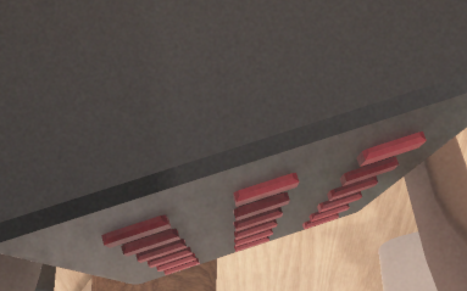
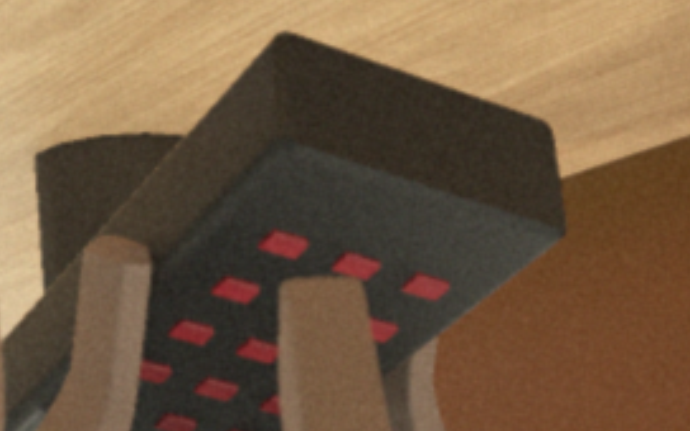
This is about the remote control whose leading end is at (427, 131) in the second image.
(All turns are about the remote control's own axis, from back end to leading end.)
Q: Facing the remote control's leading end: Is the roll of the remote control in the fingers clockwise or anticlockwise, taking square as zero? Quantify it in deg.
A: 16.0 degrees clockwise
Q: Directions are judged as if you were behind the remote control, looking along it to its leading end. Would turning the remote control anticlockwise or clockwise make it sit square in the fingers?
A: clockwise
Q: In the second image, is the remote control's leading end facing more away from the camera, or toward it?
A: toward
